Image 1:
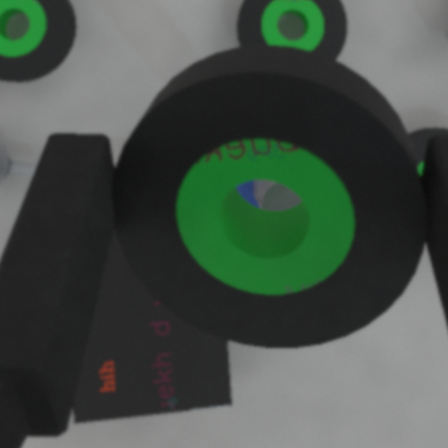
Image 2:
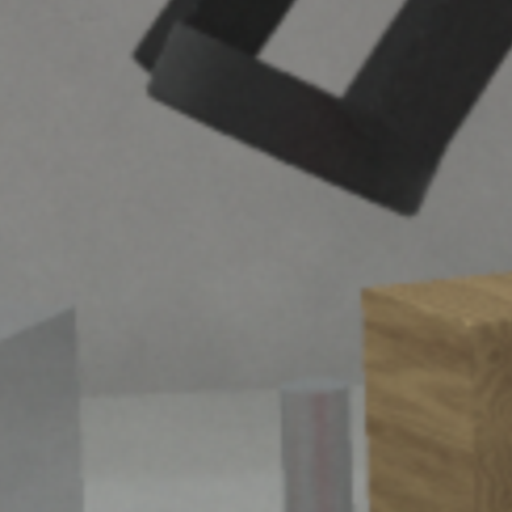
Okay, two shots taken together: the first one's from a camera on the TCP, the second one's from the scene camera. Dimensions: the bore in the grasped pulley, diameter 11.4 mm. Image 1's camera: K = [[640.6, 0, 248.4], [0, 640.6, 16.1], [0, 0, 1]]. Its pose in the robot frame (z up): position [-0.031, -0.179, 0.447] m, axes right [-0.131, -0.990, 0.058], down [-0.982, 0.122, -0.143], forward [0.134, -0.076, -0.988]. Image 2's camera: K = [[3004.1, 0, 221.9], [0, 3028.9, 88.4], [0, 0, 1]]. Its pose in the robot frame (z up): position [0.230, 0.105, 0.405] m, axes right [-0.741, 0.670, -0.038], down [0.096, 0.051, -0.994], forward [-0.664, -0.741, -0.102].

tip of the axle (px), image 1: (287, 206)
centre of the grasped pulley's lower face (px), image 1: (272, 175)
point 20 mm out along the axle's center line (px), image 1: (302, 224)
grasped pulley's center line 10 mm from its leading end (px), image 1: (264, 217)
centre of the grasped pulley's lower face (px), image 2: (278, 156)
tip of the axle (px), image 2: (314, 385)
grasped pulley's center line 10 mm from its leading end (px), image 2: (309, 88)
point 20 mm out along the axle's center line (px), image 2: (309, 240)
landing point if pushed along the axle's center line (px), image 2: (287, 401)
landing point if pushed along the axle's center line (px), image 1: (256, 158)
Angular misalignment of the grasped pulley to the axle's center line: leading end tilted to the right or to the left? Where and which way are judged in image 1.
right
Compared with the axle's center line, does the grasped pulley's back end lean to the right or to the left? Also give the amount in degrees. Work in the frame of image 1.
left, 11°
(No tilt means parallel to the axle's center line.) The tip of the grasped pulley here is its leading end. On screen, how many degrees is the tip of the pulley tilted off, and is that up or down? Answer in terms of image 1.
25°, up
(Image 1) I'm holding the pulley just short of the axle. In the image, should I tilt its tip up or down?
Down
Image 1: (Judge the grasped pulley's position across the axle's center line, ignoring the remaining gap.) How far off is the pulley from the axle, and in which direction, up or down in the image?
9 mm up
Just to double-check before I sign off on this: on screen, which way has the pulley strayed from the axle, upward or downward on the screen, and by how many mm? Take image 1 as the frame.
Upward, 9 mm
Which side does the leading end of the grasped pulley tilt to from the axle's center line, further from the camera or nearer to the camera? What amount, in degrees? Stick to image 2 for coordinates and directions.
nearer, 6°
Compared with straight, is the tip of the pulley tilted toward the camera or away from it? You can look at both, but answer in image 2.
The tip is tilted 6° toward the camera.
